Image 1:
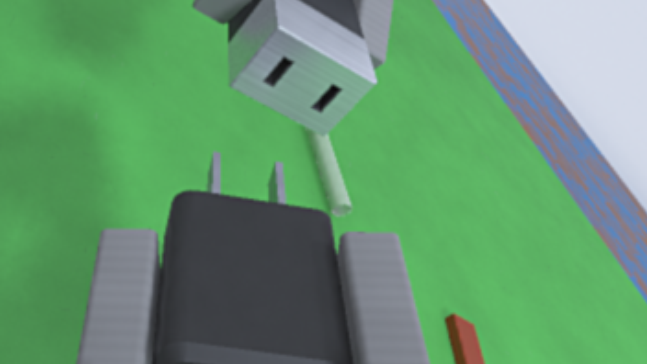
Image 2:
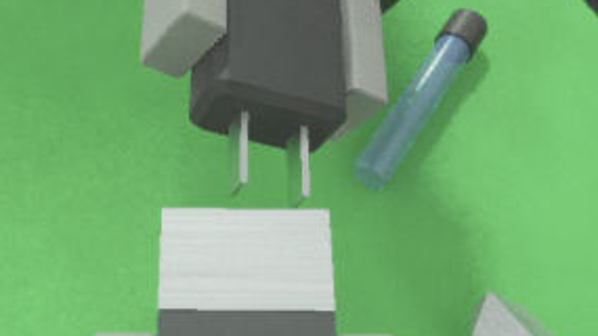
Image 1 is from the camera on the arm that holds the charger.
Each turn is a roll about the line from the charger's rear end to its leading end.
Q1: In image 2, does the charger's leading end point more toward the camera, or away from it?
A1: Toward

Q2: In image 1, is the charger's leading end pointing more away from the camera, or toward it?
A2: Away

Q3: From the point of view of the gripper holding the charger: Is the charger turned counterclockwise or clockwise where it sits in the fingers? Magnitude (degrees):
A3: Clockwise, 11°
